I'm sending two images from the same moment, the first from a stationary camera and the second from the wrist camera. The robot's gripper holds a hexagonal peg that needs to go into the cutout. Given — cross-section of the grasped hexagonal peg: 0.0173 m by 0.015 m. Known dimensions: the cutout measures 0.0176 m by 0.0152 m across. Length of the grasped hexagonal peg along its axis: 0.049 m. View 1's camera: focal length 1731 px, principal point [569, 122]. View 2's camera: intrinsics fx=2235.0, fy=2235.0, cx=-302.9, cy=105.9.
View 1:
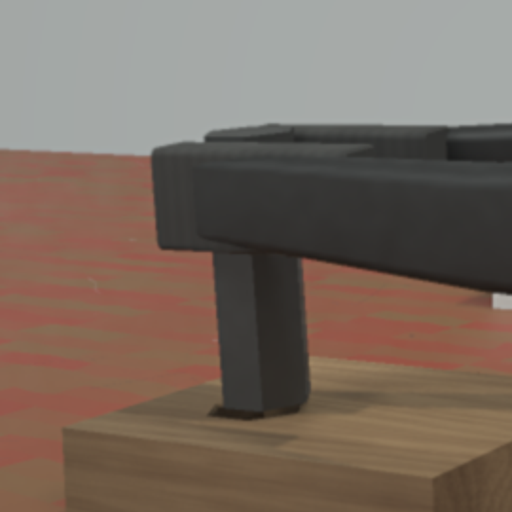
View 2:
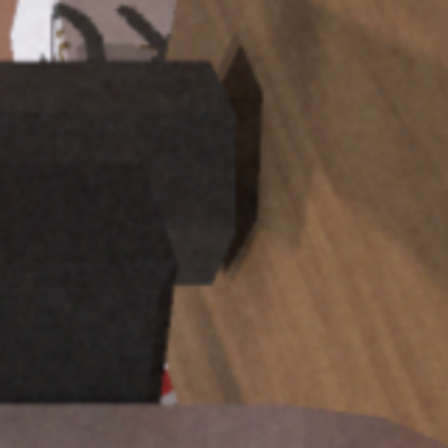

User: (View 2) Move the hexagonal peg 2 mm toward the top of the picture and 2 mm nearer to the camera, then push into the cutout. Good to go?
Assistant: Not yet. That move goes the wrong way. Swing the hexagonal peg's tail end 2° toward the top of the picture, pivoting on its leading end. Roll it 3° clockwise, as seen from its tail end. Move the hexagonal peg 2 mm toward the top of the picture and 2 mm further from the camera. Then guide it straight in.
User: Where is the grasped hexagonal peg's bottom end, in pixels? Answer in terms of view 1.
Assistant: [267, 398]
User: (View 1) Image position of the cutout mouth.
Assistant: [256, 408]
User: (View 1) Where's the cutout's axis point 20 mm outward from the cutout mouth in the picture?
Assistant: [251, 300]
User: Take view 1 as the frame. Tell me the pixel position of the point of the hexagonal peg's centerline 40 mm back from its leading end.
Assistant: [252, 181]
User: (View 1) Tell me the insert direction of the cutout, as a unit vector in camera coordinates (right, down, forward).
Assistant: [0.02, 1.00, 0.08]
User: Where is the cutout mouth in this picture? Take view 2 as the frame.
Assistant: [230, 152]
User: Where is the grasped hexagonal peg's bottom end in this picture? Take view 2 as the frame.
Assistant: [211, 172]
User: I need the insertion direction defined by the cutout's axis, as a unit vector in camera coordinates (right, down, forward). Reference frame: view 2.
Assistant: [1.00, 0.04, 0.03]
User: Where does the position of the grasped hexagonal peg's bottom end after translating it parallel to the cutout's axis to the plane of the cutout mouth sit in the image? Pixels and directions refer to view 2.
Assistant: [238, 173]
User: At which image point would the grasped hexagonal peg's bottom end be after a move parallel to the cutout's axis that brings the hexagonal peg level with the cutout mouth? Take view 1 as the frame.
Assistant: [268, 410]
